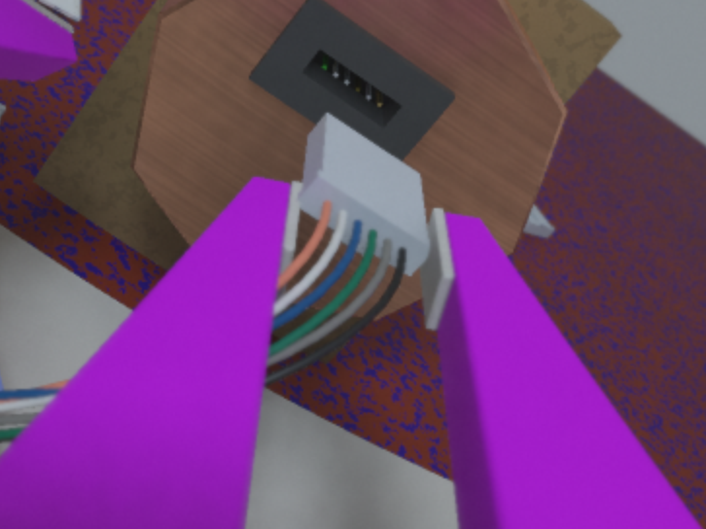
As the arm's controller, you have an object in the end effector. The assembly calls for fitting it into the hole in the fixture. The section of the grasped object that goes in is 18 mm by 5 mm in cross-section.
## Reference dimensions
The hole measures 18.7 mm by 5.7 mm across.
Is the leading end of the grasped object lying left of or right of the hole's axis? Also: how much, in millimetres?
Right, 2.2 mm
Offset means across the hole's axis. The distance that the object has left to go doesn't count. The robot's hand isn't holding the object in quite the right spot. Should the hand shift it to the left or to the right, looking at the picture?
It should shift it to the left.
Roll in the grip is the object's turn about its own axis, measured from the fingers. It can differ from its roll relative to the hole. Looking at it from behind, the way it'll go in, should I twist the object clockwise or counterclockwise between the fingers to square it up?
counterclockwise
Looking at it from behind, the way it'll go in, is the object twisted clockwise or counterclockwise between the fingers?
clockwise
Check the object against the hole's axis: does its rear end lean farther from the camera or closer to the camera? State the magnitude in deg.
0°
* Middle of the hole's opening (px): [352, 89]
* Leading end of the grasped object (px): [364, 154]
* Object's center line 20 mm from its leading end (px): [365, 219]
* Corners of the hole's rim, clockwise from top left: [319, 48], [402, 105], [383, 128], [301, 72]
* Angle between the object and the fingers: 0°
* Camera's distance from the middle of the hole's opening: 17.1 cm
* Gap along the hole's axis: 26.7 mm
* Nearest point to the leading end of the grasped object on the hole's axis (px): [350, 155]
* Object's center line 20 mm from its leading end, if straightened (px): [364, 219]
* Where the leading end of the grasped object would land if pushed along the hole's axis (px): [364, 88]
